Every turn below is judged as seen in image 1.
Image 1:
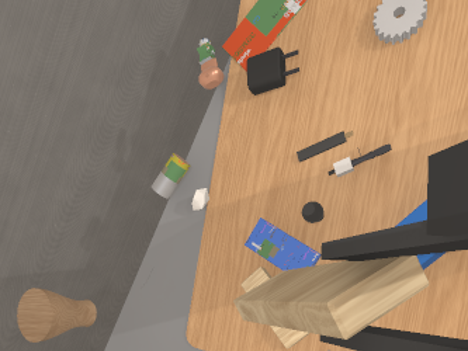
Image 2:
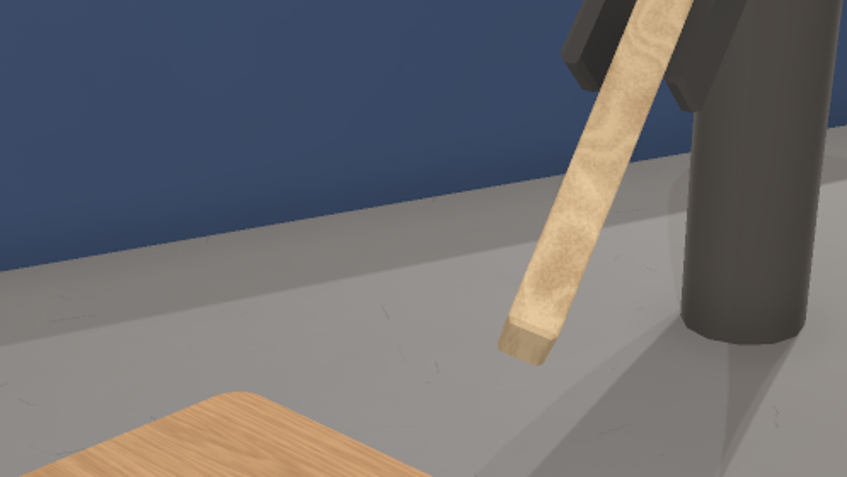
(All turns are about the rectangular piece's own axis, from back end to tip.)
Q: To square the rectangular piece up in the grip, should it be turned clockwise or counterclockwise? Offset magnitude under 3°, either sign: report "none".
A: Clockwise
